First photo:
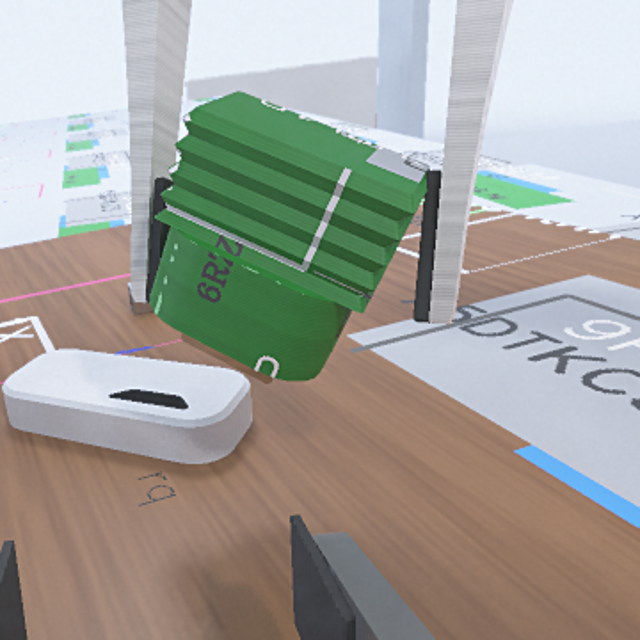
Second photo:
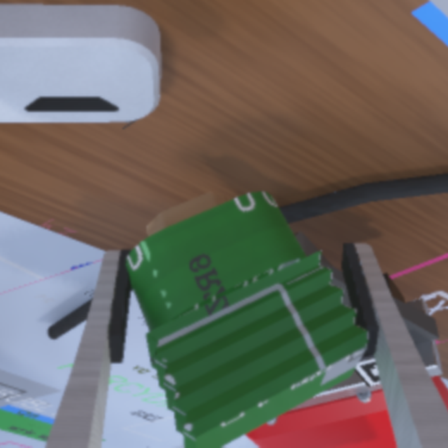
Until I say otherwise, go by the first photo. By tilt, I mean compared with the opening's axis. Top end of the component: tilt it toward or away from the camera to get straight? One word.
away
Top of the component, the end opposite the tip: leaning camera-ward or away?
Camera-ward
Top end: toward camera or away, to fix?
away
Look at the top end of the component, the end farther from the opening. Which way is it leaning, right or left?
Right
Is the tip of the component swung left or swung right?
It's swung left.
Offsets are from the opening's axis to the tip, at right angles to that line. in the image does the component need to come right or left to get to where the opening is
left
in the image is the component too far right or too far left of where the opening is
too far right
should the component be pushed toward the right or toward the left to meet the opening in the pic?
toward the left
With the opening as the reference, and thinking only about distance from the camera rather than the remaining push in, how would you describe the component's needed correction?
Further from the camera
